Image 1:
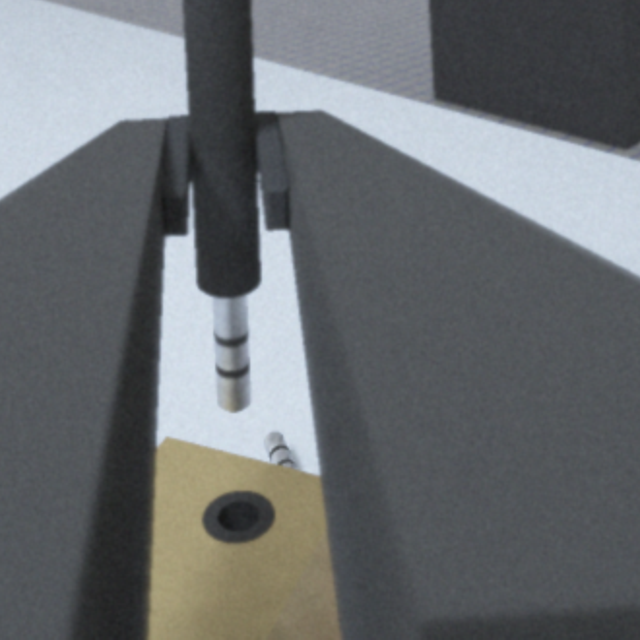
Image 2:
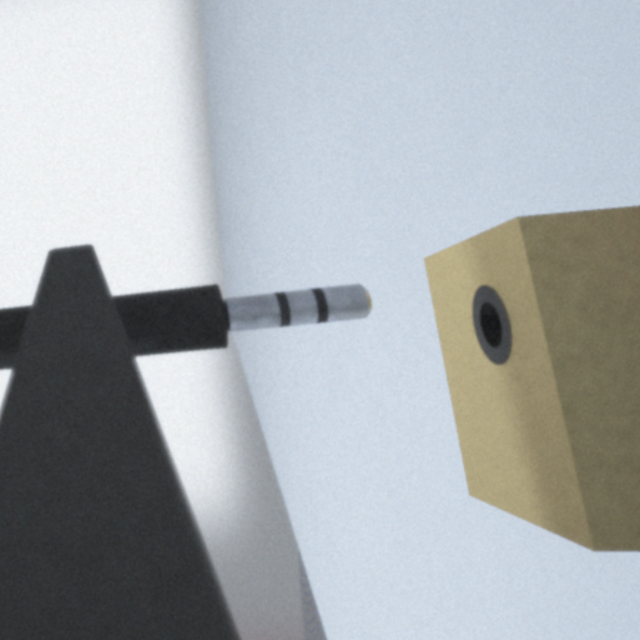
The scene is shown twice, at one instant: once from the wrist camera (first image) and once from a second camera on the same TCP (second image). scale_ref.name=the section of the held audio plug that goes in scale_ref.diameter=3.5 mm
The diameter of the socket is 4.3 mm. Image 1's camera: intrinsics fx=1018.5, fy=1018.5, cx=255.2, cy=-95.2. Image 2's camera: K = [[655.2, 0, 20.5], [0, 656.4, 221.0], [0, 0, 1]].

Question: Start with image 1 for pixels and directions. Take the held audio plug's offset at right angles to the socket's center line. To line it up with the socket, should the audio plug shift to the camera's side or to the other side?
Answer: the camera's side

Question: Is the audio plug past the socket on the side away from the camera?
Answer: Yes

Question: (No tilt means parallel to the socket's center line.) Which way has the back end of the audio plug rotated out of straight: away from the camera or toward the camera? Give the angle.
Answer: Toward the camera, 4°

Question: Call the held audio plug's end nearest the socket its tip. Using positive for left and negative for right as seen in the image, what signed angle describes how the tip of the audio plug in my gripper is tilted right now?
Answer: 2°

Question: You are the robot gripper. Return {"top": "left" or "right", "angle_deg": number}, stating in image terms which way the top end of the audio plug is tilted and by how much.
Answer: {"top": "right", "angle_deg": 2}

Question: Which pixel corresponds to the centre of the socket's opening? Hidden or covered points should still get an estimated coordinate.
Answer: x=238, y=516

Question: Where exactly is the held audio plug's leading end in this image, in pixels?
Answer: x=234, y=404

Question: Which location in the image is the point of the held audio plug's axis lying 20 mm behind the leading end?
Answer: x=226, y=224

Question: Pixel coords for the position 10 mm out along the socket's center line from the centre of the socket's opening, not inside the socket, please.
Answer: x=231, y=423

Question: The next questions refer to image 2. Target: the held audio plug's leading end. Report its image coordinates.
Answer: x=367, y=300

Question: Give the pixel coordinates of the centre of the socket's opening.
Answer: x=491, y=324

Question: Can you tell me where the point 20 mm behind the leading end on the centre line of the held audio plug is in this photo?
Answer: x=162, y=322

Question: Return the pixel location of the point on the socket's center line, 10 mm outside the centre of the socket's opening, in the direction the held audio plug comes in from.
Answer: x=373, y=331

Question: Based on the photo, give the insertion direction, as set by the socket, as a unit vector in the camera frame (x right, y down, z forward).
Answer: [0.97, -0.10, -0.22]

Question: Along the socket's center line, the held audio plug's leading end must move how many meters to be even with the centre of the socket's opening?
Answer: 0.0098 m

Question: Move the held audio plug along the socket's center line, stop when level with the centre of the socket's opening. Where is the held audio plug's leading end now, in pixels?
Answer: x=478, y=292

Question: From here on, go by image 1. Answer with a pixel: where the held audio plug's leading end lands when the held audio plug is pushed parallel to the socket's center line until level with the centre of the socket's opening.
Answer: x=241, y=492

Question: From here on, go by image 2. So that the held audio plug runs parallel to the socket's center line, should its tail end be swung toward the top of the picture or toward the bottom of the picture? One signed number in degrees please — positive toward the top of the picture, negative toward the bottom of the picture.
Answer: 2

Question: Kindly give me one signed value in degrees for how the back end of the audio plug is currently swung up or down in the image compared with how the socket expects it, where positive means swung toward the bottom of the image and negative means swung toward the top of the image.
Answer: +2°

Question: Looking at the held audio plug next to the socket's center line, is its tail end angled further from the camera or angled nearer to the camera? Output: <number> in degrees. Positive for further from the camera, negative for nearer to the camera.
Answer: -4
